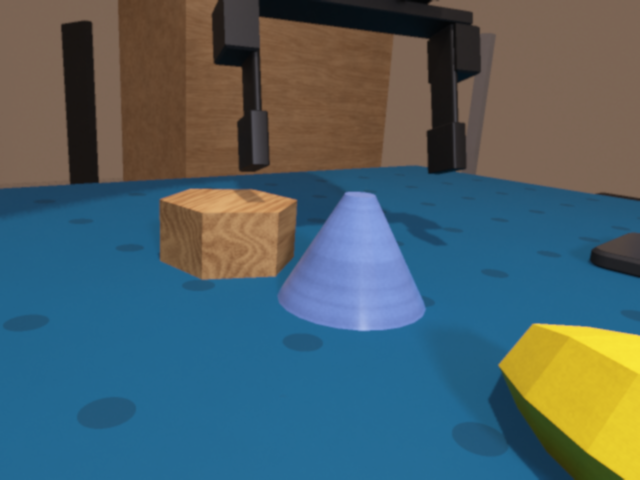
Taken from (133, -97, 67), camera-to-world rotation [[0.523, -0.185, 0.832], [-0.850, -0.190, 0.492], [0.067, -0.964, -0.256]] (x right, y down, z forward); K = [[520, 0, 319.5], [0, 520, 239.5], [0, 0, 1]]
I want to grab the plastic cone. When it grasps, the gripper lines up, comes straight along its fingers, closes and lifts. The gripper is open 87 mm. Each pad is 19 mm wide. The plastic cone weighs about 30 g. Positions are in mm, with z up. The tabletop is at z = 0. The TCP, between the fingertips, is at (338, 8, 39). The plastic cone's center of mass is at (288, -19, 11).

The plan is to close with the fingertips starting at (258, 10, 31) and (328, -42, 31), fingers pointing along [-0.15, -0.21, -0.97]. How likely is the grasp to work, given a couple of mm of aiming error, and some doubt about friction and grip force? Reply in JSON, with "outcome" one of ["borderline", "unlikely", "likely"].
{"outcome": "borderline"}
